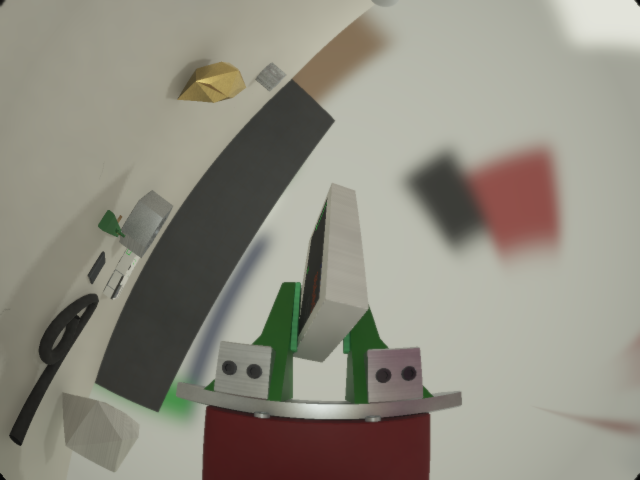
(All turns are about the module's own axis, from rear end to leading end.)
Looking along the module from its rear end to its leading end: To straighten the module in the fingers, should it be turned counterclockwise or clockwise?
Counterclockwise
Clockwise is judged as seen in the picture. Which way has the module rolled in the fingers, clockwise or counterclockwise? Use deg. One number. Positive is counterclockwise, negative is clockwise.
-18
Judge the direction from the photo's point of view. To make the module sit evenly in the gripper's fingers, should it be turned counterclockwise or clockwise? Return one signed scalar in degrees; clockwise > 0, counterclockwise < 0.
-18
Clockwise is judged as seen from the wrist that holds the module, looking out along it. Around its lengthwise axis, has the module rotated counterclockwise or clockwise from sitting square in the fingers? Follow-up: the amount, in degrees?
18° clockwise
